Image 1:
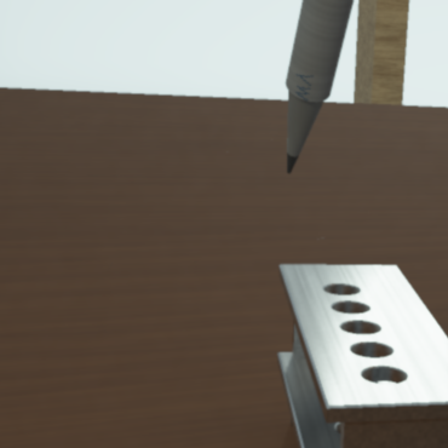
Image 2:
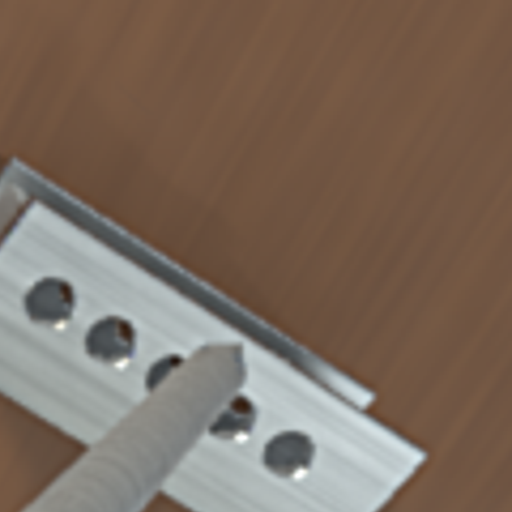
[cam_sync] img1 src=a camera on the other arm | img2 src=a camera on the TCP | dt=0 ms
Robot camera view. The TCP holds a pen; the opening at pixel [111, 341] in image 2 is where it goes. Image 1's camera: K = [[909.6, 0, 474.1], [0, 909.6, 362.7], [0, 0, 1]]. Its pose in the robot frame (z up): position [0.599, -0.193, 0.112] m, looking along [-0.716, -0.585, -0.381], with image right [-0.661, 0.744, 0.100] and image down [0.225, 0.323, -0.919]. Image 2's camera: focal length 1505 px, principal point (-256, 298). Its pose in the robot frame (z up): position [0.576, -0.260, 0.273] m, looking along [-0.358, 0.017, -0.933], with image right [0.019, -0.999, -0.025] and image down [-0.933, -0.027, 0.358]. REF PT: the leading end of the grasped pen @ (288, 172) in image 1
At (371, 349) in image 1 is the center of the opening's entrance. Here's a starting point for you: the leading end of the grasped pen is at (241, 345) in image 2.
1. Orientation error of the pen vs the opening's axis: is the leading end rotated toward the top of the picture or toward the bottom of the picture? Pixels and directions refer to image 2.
down

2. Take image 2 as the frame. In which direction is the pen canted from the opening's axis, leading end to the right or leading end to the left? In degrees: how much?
26 deg right

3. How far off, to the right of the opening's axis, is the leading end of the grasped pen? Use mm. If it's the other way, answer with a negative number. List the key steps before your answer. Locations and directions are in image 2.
Leading end at (241, 345), opening at (111, 341)
Gap along the axis ≈ 34.6 mm
Pushed straight in, it lands at (180, 261)
Its miss has a component of 60.4 px to the right
Scale that way ≈ 6.2 px/mm
Offset = 60.4 / 6.2 = 9.7 mm
So: 9.7

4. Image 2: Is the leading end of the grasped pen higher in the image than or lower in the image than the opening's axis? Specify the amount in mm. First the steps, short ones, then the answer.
Leading end at (241, 345), opening at (111, 341)
Gap along the axis ≈ 34.6 mm
Pushed straight in, it lands at (180, 261)
Its miss has a component of 80.9 px toward the top of the picture
Scale that way ≈ 5.78 px/mm
Offset = 80.9 / 5.78 = 14.0 mm
So: 14.0 mm higher

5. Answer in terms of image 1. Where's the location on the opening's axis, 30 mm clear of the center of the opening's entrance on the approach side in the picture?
(381, 201)

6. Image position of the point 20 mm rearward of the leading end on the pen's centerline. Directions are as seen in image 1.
(310, 77)

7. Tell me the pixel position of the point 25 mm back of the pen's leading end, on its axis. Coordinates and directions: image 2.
(205, 383)

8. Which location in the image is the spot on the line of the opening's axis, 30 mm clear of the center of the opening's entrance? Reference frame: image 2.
(153, 420)

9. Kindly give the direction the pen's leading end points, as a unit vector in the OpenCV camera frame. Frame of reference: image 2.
[0.47, -0.16, 0.87]

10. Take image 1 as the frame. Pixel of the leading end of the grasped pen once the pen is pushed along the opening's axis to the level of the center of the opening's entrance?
(284, 349)

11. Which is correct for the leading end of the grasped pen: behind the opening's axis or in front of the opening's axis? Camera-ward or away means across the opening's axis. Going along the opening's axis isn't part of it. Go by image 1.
in front
